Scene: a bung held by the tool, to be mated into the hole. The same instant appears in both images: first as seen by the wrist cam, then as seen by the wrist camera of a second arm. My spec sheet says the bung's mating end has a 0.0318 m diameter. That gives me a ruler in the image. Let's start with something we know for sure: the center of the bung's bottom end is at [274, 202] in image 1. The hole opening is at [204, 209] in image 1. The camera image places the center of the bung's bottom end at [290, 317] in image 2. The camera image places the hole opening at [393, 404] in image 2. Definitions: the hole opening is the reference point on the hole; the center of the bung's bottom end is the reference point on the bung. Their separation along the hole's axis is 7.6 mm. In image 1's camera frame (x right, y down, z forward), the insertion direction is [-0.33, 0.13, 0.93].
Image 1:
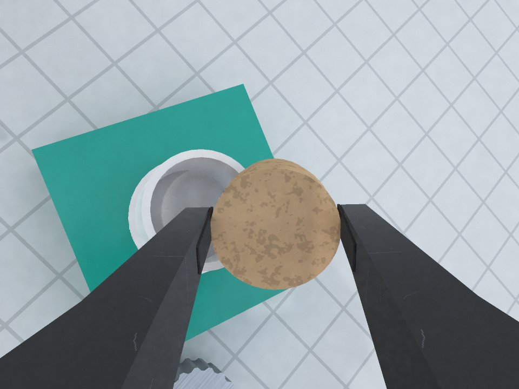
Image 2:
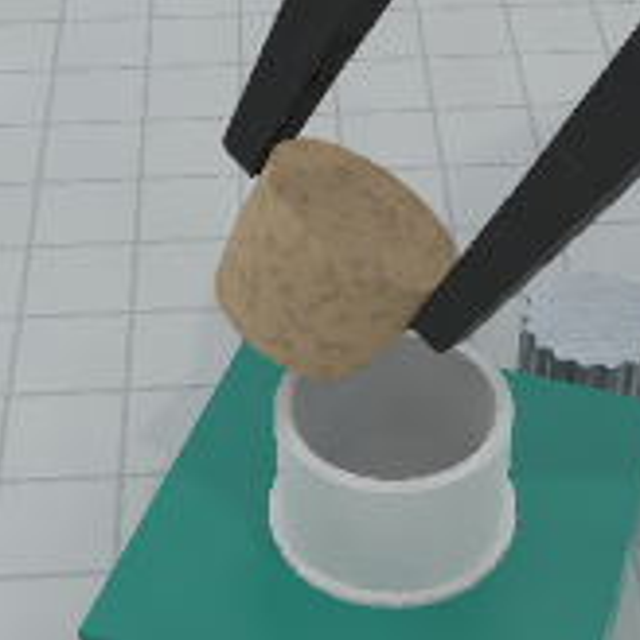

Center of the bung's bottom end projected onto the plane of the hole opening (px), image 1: [266, 205]
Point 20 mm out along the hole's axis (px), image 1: [221, 201]
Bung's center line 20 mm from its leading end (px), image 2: [357, 225]

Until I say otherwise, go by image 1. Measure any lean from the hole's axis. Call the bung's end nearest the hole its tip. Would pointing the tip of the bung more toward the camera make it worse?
No

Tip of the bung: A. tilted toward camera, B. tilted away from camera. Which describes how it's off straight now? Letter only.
B
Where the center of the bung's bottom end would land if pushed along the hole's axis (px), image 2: [292, 352]
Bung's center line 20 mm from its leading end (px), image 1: [275, 227]
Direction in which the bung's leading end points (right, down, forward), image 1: [0.02, -0.31, 0.95]
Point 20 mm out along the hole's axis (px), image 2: [394, 308]

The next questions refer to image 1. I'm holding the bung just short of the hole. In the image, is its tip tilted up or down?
Up

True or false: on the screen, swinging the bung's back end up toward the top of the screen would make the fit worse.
False
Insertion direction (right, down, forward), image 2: [0.00, 0.70, 0.71]

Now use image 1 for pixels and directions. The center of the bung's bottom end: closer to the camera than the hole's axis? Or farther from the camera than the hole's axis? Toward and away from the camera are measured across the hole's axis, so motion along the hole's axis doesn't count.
Farther

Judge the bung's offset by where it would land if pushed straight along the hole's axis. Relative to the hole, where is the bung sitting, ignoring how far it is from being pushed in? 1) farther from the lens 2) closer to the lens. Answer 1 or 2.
1
